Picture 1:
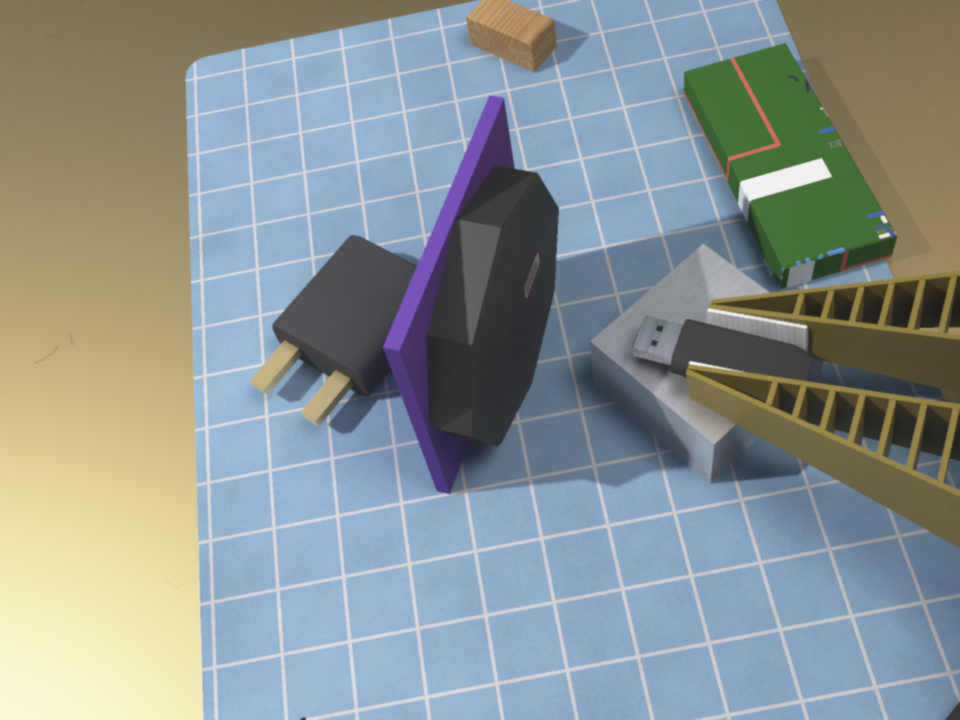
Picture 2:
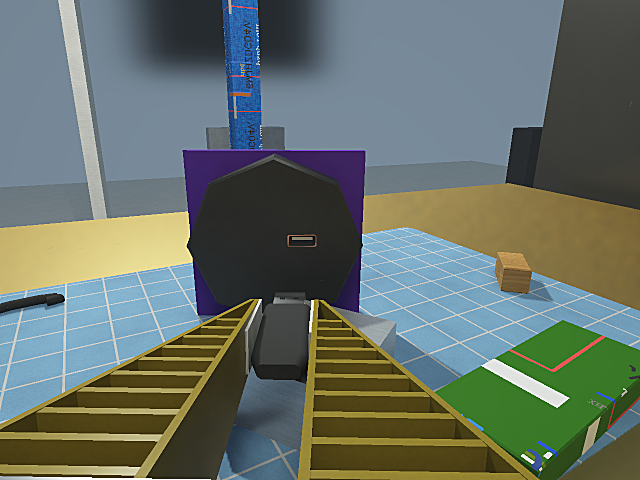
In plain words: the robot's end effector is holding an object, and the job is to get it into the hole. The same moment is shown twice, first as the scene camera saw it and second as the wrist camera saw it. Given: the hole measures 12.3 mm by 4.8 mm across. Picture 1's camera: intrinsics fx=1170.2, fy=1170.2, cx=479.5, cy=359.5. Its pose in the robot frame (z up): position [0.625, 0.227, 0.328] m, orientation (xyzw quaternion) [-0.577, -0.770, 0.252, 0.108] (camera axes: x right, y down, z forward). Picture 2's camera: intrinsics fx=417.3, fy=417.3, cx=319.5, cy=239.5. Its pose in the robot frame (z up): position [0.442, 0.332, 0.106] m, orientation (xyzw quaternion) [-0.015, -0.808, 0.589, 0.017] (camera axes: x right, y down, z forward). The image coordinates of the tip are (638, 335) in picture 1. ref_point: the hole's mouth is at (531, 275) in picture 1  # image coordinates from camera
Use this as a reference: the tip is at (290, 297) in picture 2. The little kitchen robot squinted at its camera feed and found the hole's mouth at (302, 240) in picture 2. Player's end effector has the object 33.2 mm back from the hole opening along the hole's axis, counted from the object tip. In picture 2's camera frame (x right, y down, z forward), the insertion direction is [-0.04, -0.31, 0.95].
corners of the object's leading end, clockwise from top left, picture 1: (644, 314), (644, 323), (632, 355), (632, 347)
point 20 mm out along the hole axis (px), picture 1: (597, 288)
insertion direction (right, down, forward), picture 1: [-0.94, -0.21, 0.26]
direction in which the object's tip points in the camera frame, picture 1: [-0.93, -0.25, 0.29]
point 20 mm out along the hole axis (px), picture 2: (302, 255)
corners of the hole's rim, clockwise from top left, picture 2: (288, 236), (315, 235), (315, 245), (288, 245)
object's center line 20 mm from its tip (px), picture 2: (286, 321)
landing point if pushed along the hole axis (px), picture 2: (292, 267)
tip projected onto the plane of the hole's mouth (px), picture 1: (531, 313)

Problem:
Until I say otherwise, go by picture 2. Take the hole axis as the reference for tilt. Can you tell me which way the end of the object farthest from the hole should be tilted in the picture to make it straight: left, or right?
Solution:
Right

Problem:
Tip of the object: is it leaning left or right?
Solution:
Right.

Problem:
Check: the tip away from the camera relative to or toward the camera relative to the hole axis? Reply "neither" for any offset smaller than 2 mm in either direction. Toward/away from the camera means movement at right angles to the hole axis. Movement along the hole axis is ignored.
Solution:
away

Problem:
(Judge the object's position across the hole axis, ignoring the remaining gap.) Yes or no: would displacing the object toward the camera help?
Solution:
Yes
